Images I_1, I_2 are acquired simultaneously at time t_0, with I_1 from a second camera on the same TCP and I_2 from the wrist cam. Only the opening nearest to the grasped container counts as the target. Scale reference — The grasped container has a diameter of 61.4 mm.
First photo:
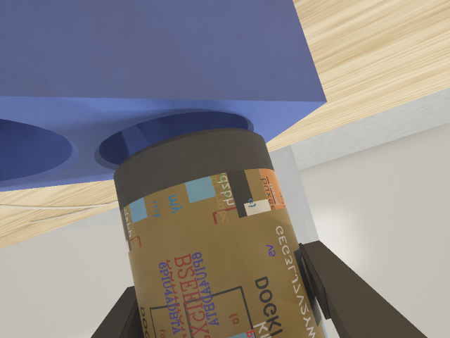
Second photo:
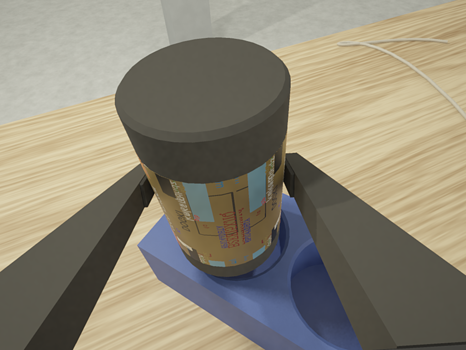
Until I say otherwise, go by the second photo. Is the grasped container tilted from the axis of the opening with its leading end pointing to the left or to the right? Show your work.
Leading end at (228, 228)
50 mm back along its center line: (219, 177)
If it were straight, that would be at (223, 176)
The difference has a component of 4.0 px to the left
At about 2.06 px/mm, that's 4.0 / 2.06 = 1.9 mm
Its back end leans asin(1.9 / 50) = 2° that way, so its leading end points to the right
=> right
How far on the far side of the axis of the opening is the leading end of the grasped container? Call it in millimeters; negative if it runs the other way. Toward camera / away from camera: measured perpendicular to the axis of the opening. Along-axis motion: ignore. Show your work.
The second photo: leading end at (228, 228), opening at (236, 229)
The first photo: leading end at (191, 158), opening at (178, 147)
Let g be the gap along the axis, d the offset away from the second photo's camera, and s the offset to the right in the second photo
s ≈ -5.1 mm
In the second photo it looks 0.4 mm out along the axis: 0.5 g + 0.87 d + 0.02 s = 0.4
In the first photo it looks 5.4 mm out along the axis: 0.95 g + 0.31 d + 0.07 s = 5.4
Solving: g = 7.2 mm, d = -3.6 mm
=> -3.6
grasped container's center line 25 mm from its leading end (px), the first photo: (206, 218)
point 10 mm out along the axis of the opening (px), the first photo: (182, 170)
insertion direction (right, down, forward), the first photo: [-0.23, -0.95, 0.22]
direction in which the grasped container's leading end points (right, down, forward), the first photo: [-0.27, -0.94, 0.22]
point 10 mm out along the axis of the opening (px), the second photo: (236, 220)
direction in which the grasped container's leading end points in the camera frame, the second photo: [0.08, 0.64, 0.76]
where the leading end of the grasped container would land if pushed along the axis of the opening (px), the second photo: (229, 234)
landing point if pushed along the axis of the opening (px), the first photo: (187, 142)
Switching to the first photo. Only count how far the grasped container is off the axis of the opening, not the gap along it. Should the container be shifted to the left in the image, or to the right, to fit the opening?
It should be shifted to the left.
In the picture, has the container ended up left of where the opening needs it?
No
